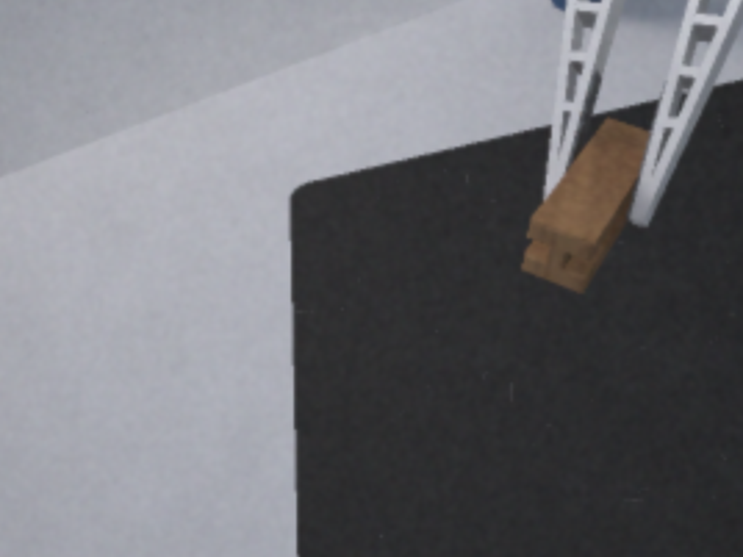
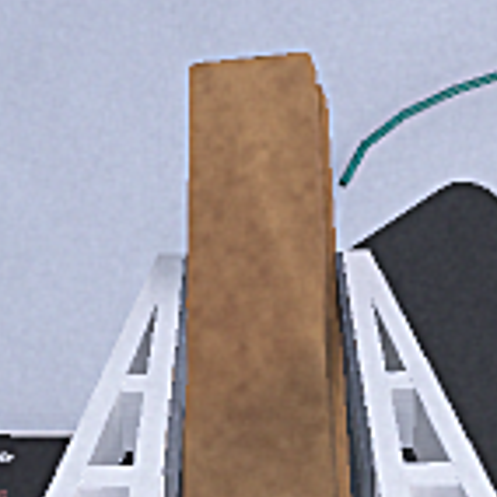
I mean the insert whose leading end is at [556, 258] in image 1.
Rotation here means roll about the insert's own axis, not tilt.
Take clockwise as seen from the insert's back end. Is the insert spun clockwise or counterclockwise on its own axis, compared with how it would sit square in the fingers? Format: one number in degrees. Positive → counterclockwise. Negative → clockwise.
+11
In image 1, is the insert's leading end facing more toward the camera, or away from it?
toward
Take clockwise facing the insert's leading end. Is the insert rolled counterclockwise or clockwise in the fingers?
clockwise
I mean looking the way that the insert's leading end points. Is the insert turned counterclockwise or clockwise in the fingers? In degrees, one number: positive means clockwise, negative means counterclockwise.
-11
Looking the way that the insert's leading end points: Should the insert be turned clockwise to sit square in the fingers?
yes
